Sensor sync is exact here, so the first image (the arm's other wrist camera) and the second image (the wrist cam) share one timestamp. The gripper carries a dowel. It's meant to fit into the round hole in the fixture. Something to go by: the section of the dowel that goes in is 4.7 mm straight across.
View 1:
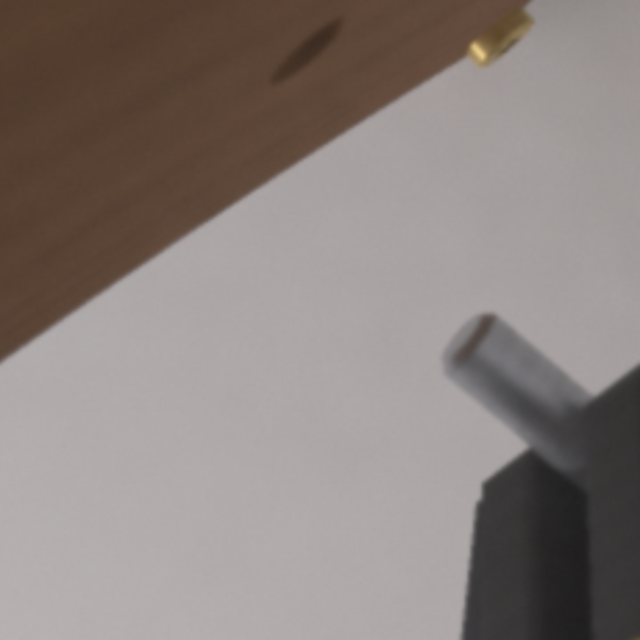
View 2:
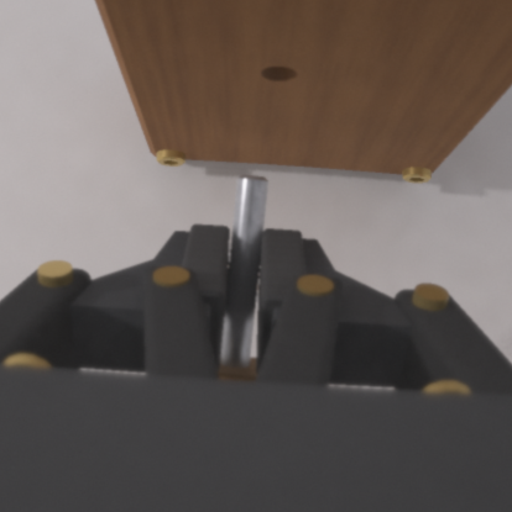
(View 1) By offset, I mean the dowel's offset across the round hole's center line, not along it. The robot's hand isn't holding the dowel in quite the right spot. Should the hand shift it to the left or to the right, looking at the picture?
It should shift it to the right.
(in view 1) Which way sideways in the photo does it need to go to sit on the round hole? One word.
right
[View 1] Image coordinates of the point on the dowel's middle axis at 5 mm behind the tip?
(524, 390)
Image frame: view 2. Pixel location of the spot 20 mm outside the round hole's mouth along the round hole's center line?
(273, 191)
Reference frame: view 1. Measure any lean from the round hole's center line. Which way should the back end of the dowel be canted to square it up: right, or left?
It should be canted left.
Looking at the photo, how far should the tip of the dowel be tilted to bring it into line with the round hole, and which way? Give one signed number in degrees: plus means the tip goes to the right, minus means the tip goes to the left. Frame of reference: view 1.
8°
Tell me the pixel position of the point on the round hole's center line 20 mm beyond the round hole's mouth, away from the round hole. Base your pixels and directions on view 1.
(533, 306)
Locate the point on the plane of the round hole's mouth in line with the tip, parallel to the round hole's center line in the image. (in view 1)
(252, 100)
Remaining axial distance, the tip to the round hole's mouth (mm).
18.5 mm
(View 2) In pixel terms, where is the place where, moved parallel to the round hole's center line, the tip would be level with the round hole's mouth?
(259, 65)
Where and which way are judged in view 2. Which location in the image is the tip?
(253, 175)
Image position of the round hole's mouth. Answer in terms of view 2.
(279, 74)
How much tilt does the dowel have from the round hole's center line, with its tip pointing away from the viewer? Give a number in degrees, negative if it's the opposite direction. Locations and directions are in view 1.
-13
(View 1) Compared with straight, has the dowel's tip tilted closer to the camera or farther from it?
Closer to the camera.
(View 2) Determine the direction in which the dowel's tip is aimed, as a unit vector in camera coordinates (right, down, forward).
[0.10, -0.98, -0.16]
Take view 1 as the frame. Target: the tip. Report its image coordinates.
(460, 337)
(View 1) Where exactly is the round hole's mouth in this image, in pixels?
(308, 51)
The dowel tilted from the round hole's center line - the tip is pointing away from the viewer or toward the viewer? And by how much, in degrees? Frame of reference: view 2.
15° toward
